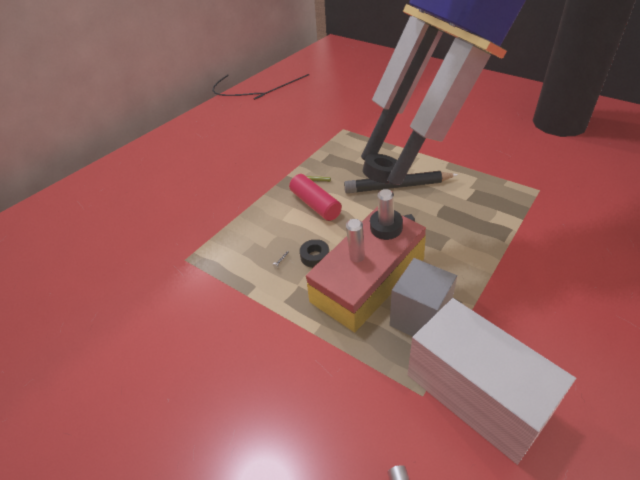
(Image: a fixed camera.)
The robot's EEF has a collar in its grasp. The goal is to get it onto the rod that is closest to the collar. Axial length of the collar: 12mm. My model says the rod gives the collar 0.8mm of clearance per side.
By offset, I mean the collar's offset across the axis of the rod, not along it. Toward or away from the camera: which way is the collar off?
Toward the camera
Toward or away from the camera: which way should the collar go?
Away from the camera
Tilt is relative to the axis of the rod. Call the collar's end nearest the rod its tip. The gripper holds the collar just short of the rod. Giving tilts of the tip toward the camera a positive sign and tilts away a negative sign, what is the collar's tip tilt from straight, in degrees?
+13°
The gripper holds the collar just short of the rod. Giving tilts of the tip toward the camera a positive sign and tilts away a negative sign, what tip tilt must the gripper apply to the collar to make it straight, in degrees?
-13°
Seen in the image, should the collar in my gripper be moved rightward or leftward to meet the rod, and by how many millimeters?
Rightward, 4.5 mm
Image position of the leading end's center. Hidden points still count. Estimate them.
(380, 173)
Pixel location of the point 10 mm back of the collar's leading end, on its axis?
(383, 164)
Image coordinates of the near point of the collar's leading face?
(381, 182)
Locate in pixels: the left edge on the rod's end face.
(379, 193)
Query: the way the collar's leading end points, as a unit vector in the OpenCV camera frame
[-0.17, 0.80, 0.58]
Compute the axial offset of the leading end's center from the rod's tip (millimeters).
26.6 mm
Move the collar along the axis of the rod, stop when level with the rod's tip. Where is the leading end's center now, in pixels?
(381, 195)
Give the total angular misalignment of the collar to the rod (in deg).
19°
